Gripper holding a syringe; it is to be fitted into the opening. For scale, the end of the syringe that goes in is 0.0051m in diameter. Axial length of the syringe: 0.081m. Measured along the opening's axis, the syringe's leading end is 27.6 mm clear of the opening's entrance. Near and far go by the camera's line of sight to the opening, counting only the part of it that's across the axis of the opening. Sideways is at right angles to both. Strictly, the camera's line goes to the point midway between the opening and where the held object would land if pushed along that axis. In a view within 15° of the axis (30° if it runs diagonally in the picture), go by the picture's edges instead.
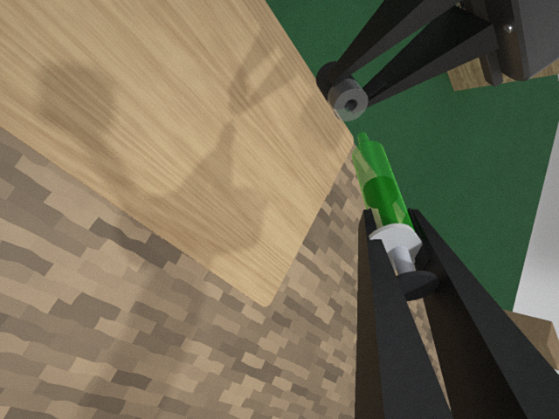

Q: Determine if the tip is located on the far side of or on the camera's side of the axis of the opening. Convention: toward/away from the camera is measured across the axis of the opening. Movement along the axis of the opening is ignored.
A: Camera's side
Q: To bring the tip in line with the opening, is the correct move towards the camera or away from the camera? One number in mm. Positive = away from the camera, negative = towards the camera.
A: 2.8
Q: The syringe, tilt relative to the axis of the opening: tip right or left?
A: Right
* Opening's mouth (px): (351, 105)
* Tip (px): (361, 135)
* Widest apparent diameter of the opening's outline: 14 px
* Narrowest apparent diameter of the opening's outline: 11 px
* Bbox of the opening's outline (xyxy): [344, 99, 357, 111]
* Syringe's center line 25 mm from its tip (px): (373, 171)
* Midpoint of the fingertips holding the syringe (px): (386, 215)
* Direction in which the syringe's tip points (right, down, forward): [-0.04, -0.74, 0.67]
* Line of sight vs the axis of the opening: 37°
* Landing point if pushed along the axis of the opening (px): (342, 106)
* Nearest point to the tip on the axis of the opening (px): (371, 134)
